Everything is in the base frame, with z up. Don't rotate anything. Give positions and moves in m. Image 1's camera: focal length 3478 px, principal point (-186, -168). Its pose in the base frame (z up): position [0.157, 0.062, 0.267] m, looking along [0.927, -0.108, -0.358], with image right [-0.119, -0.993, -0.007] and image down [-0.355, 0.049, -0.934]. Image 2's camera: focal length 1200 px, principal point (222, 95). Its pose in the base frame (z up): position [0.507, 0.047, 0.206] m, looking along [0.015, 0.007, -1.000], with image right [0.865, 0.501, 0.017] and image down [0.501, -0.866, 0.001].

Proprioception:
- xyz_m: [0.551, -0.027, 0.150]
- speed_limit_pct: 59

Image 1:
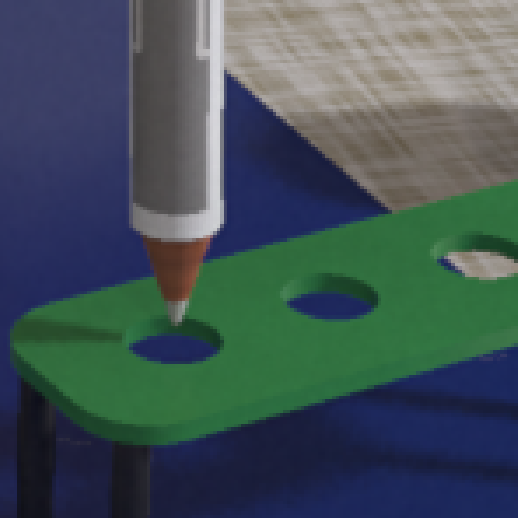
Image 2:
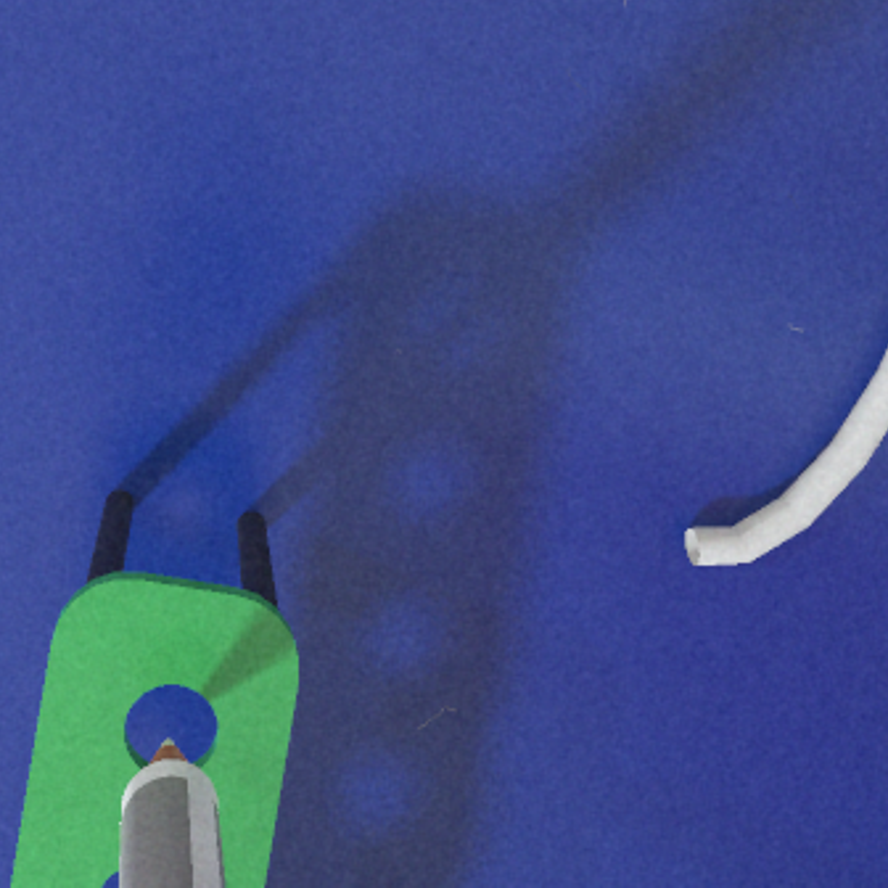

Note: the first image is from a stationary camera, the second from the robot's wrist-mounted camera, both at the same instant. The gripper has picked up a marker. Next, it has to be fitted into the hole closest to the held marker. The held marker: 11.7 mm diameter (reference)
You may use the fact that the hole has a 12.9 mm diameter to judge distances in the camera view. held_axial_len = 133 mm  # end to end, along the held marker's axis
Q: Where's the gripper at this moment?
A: [0.551, -0.027, 0.150]

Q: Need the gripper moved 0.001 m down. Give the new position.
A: [0.551, -0.027, 0.149]

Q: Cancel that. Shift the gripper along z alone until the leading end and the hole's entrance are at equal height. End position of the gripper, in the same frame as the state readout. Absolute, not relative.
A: [0.551, -0.027, 0.147]
